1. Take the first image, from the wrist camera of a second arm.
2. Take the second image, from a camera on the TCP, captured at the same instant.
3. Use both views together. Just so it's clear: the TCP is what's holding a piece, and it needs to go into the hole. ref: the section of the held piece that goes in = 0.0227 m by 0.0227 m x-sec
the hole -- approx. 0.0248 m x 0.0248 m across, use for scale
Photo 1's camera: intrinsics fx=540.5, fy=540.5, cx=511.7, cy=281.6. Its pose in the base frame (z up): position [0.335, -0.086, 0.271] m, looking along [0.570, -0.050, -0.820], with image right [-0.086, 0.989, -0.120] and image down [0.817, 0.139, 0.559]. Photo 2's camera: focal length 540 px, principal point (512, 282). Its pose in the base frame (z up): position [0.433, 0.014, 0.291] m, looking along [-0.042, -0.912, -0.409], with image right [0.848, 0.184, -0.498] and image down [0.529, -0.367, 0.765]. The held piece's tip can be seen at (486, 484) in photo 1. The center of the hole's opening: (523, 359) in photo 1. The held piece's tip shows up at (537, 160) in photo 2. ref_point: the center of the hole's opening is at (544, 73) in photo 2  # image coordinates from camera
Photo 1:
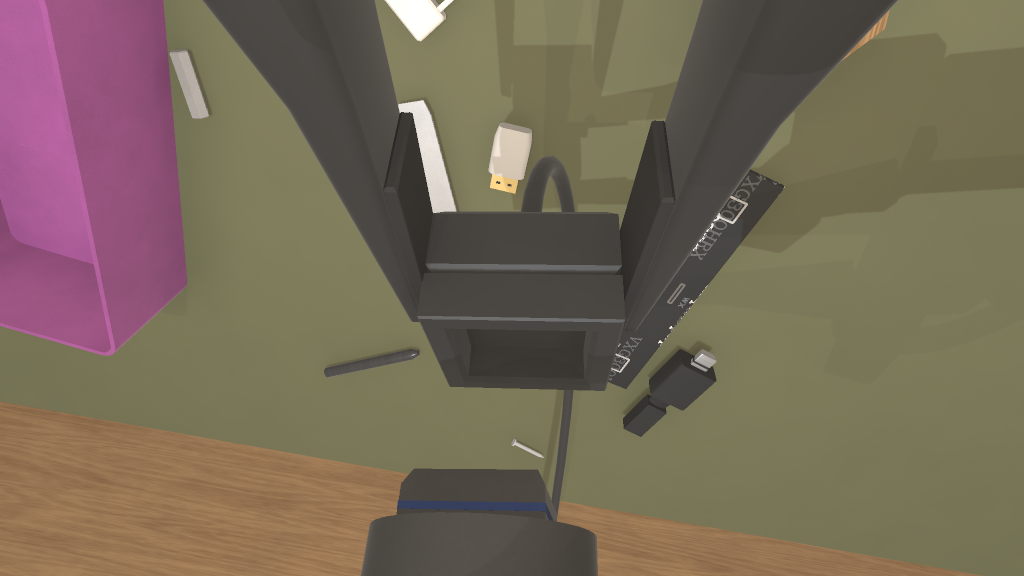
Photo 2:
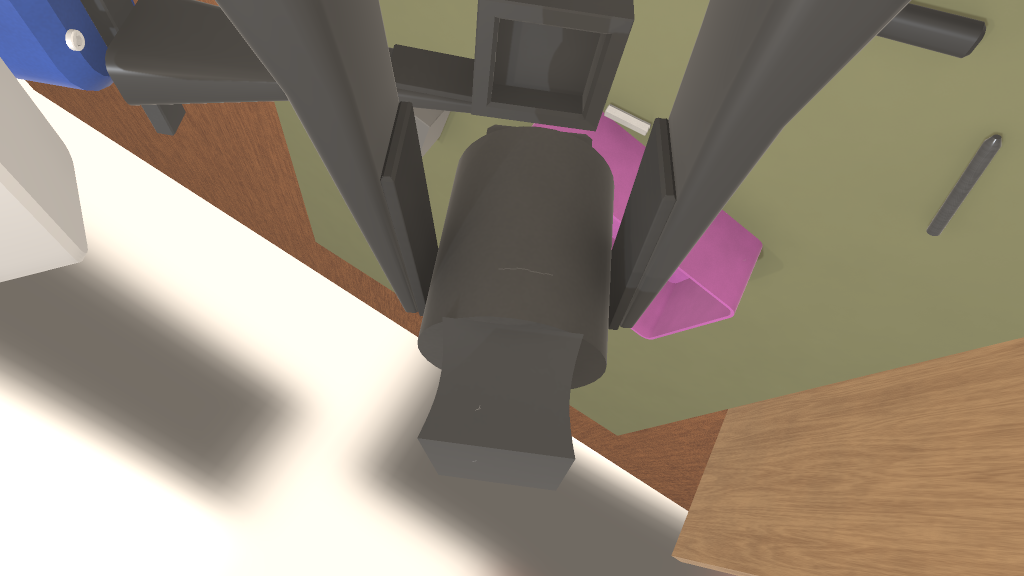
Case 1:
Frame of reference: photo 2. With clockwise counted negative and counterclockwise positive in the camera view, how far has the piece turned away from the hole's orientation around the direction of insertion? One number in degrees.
+5.3°

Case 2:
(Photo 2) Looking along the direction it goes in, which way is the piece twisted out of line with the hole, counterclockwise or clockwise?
It's twisted 5.3° counterclockwise out of line.

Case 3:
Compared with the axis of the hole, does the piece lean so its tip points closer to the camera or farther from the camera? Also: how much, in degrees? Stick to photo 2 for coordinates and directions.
0.6° farther

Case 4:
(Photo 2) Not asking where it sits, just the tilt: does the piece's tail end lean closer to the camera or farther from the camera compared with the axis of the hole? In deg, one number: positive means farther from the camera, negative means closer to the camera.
-0.6

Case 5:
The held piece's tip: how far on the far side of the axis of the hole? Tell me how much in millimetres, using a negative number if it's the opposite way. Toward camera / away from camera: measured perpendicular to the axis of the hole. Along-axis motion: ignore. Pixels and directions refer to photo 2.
+5.6

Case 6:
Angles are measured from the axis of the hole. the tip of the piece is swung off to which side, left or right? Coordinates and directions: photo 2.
right

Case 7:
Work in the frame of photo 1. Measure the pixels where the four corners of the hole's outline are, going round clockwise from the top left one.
(450, 331), (592, 333), (584, 383), (468, 380)

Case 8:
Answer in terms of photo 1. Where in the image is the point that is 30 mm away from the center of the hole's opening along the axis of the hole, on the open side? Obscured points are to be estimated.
(516, 528)

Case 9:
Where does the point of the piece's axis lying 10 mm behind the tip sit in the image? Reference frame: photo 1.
(482, 547)

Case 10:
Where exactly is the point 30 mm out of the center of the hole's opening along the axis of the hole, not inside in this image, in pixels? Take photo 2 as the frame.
(538, 167)

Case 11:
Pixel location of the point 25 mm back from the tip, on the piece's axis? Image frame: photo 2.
(525, 249)

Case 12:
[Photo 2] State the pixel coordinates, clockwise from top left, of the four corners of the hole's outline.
(498, 21), (606, 37), (582, 116), (490, 104)

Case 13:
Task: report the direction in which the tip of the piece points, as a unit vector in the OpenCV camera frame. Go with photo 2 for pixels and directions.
[0.12, -0.87, 0.48]

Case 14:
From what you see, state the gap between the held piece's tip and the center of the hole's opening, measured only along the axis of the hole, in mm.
23.2

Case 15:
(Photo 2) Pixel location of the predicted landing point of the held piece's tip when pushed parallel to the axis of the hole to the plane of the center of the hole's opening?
(542, 91)

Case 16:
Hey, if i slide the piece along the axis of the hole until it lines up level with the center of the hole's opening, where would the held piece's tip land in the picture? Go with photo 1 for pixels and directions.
(495, 359)
